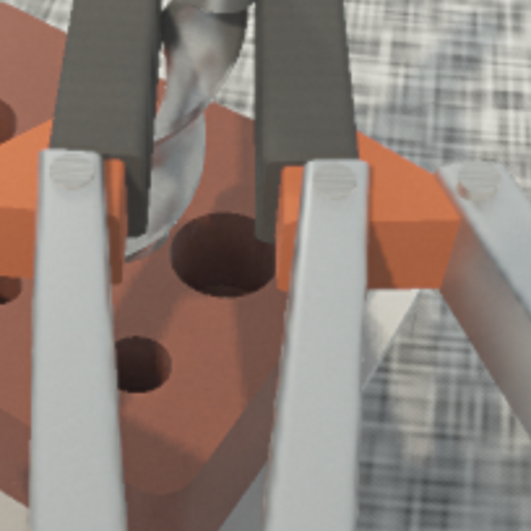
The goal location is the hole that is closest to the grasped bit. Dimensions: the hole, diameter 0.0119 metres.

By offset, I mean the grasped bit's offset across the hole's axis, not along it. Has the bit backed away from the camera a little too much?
Yes

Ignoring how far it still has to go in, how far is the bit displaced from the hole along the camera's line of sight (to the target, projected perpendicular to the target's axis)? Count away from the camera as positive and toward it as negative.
+7 mm

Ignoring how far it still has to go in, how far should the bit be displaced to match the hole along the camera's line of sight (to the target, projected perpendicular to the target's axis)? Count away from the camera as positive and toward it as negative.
-7 mm

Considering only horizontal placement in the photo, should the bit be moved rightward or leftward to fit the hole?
It should be moved leftward.

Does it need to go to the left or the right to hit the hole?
left

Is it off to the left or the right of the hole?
right

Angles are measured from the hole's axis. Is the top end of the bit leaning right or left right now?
Right

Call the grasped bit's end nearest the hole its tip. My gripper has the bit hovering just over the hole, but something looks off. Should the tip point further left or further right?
Further right.

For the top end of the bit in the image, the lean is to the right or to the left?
right
